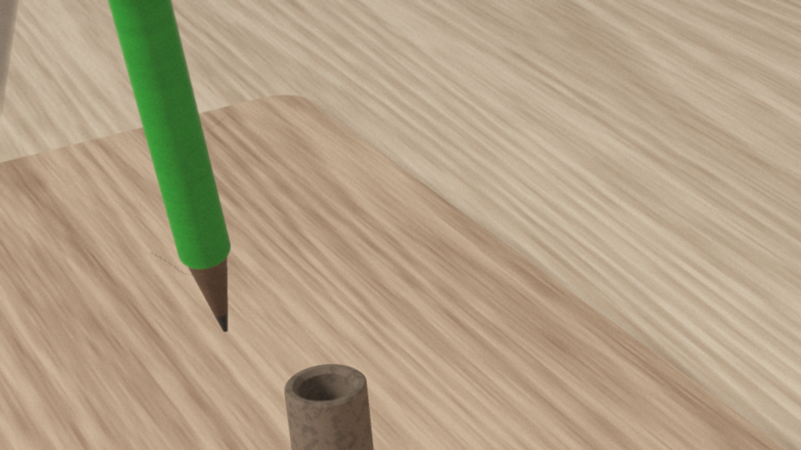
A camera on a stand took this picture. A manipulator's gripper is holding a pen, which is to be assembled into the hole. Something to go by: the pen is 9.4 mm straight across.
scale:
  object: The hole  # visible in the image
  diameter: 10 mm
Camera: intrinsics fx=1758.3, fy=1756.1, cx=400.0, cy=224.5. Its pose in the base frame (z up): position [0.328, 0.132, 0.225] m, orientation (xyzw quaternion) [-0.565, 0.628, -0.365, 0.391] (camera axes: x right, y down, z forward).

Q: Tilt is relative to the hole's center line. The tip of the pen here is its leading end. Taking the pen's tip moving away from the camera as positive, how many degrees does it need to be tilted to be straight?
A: -19.1°
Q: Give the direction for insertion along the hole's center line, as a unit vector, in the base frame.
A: [0.00, 0.00, -1.00]
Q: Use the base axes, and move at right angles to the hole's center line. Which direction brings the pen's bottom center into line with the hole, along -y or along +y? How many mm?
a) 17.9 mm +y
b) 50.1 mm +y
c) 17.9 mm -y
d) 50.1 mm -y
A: c
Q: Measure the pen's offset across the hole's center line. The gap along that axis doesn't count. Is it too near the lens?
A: No
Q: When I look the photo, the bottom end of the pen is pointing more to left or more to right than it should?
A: right
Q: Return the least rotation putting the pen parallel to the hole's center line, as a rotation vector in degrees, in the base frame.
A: [3, 19, 0]
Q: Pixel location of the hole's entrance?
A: (325, 383)
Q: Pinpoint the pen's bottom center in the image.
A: (225, 330)
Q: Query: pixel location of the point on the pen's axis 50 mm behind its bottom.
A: (173, 129)
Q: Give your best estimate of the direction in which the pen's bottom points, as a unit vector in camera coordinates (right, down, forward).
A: [0.10, 0.70, 0.70]
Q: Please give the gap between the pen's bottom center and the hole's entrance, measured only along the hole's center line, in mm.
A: 3.0 mm
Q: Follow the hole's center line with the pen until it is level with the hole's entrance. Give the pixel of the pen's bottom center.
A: (227, 344)
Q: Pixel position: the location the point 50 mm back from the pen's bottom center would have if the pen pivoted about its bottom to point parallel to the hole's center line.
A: (189, 77)
